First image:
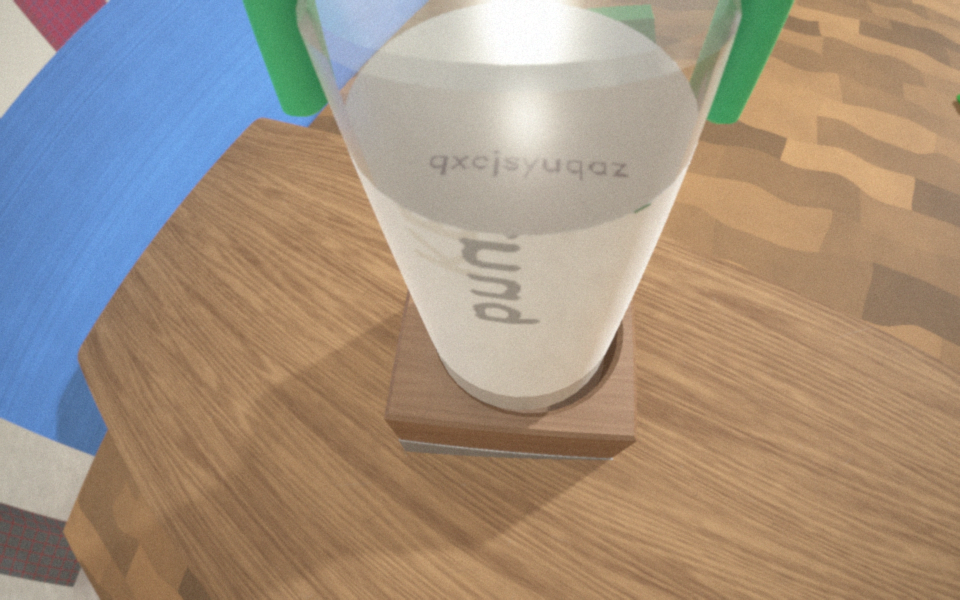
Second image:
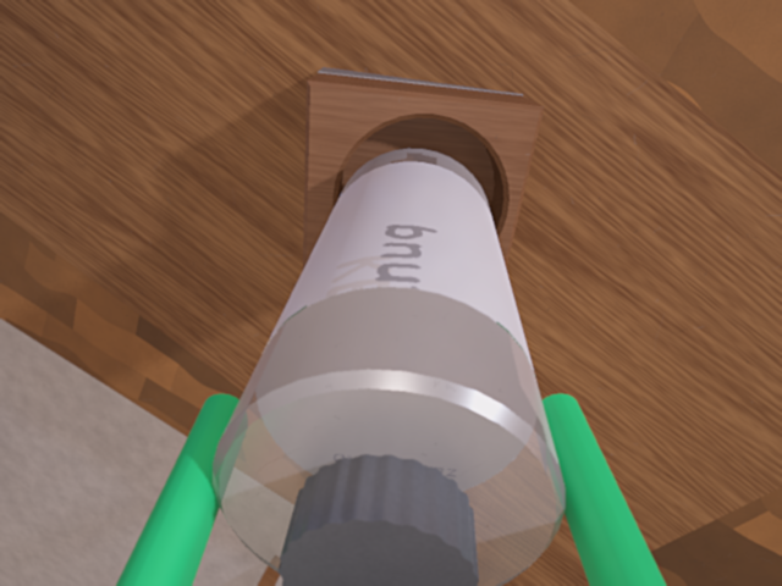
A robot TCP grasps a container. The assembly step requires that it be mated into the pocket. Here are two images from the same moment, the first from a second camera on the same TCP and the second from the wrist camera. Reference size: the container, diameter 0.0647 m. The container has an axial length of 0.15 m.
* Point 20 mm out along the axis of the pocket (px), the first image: [534, 298]
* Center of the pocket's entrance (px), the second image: [420, 206]
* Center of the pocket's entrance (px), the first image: [529, 322]
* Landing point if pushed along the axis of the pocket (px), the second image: [411, 217]
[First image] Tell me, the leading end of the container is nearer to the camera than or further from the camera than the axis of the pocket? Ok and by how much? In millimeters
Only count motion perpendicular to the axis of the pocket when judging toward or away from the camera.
Nearer, 6 mm
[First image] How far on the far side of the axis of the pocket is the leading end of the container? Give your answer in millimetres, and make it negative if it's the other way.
-6
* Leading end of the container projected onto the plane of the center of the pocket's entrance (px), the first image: [520, 334]
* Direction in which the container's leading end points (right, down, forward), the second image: [0.08, -0.50, 0.86]
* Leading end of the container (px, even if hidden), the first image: [521, 326]
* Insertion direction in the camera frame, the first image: [0.00, 0.47, 0.88]
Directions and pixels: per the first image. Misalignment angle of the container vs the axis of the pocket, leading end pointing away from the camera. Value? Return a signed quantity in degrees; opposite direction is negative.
3
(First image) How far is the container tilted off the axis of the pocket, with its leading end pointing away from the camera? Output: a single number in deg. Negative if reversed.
3
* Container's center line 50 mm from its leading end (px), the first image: [522, 257]
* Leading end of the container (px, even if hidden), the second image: [412, 224]
